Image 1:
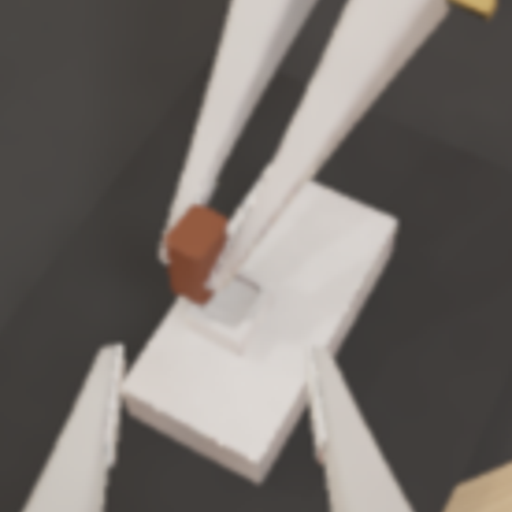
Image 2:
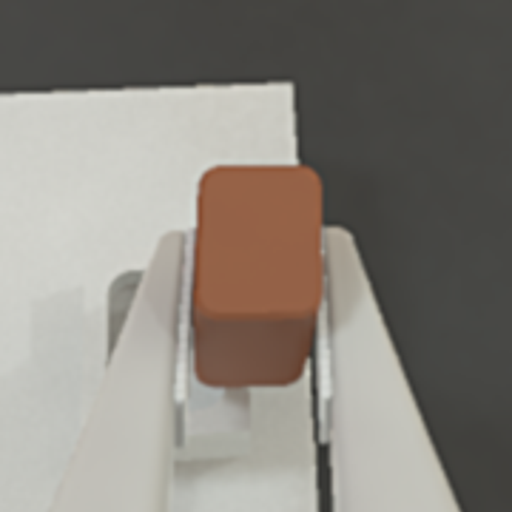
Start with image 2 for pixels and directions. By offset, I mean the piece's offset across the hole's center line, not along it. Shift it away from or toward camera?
Toward
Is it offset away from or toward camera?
Away
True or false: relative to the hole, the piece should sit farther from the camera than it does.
False
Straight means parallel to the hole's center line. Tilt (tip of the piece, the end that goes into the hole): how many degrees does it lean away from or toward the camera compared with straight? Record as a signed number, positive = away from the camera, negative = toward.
2.9°
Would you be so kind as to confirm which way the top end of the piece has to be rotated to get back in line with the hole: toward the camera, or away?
Away
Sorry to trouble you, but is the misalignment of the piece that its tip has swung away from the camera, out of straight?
Yes
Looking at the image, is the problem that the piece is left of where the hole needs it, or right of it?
It's right of it.
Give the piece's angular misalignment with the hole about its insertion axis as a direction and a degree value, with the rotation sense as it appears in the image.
clockwise 2.7 deg
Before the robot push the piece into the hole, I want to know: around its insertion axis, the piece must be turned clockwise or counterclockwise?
Counterclockwise
